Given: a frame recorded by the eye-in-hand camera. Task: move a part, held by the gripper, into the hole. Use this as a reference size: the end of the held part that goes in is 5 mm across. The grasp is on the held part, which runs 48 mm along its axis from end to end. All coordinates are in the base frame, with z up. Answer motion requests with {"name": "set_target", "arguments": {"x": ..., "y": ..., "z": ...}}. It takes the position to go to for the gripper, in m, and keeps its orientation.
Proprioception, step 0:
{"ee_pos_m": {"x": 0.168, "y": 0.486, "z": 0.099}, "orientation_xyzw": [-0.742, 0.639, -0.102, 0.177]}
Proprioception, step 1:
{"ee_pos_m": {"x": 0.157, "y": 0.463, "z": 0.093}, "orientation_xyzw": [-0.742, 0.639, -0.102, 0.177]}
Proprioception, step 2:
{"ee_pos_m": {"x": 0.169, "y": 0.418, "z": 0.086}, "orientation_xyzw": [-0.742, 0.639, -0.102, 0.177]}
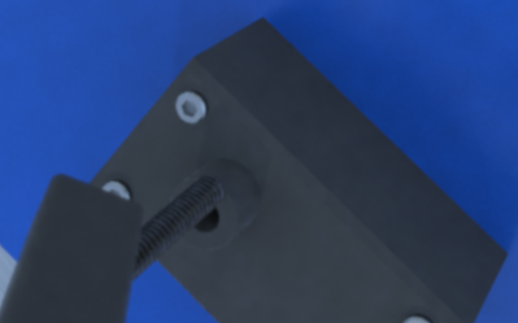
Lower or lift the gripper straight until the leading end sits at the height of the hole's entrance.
{"name": "set_target", "arguments": {"x": 0.169, "y": 0.418, "z": 0.083}}
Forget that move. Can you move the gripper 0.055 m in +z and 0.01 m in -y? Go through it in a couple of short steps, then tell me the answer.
Now at {"x": 0.169, "y": 0.418, "z": 0.086}
Move by {"x": 0.000, "y": -0.010, "z": 0.055}
x: 0.169 + 0.000 = 0.169
y: 0.418 - 0.010 = 0.408
z: 0.086 + 0.055 = 0.141
So: {"name": "set_target", "arguments": {"x": 0.169, "y": 0.408, "z": 0.141}}
